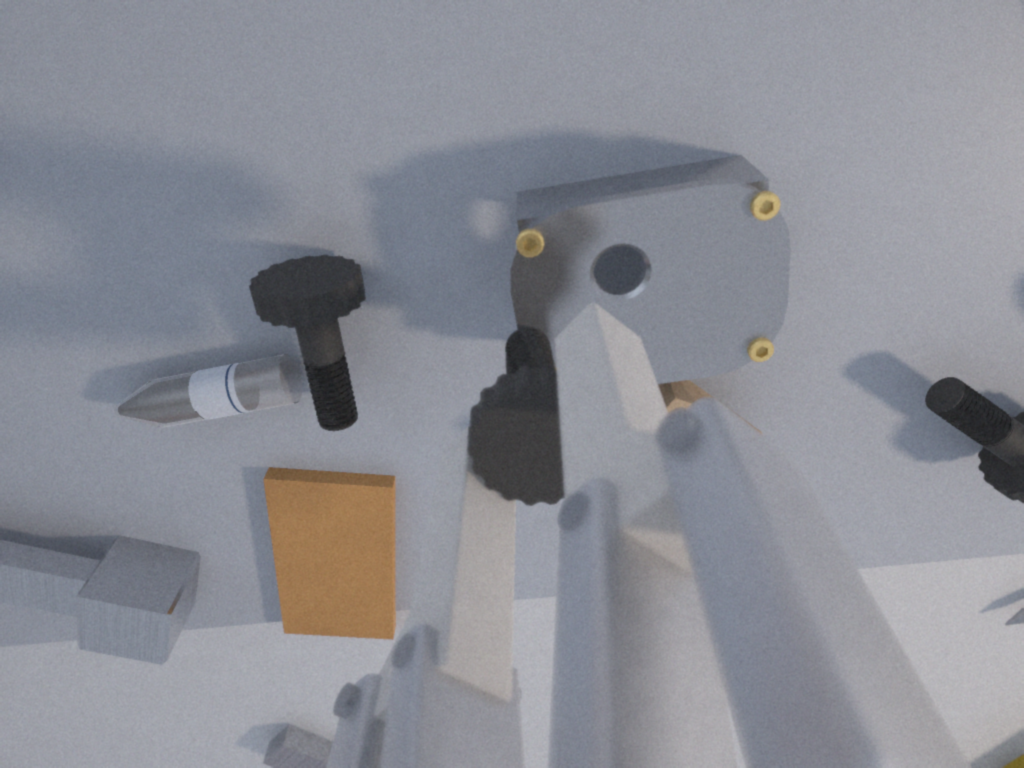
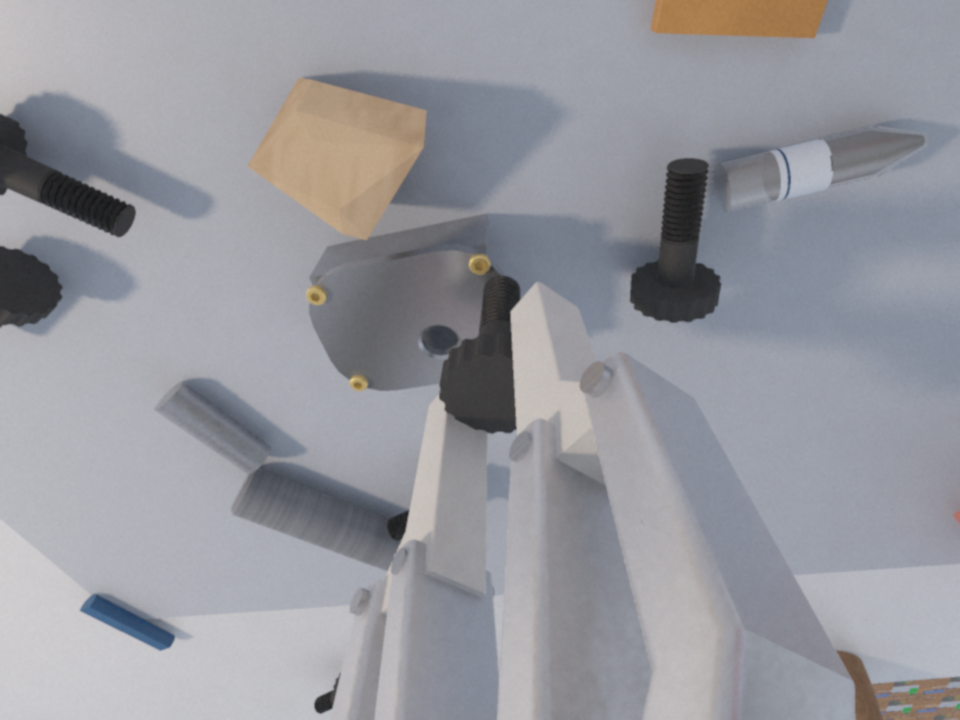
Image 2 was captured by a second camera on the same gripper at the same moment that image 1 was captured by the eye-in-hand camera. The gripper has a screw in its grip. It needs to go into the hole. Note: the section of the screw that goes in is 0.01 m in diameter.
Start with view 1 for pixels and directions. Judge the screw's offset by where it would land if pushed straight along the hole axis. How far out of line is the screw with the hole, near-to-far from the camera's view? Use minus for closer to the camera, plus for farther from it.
+13 mm

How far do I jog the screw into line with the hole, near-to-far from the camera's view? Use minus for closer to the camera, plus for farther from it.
-13 mm

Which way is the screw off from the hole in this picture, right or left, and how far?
Left, 21 mm

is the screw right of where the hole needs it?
no

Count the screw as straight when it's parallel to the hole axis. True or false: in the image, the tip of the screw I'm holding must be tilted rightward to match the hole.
True

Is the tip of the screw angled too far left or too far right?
Too far left

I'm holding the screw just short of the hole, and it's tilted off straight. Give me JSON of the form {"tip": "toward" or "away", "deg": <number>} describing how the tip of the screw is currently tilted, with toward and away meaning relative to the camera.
{"tip": "away", "deg": 3}

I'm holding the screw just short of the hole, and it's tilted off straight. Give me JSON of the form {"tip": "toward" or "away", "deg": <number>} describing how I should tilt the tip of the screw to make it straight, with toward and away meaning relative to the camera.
{"tip": "toward", "deg": 3}

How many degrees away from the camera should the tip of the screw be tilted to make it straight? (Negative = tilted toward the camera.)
-3°
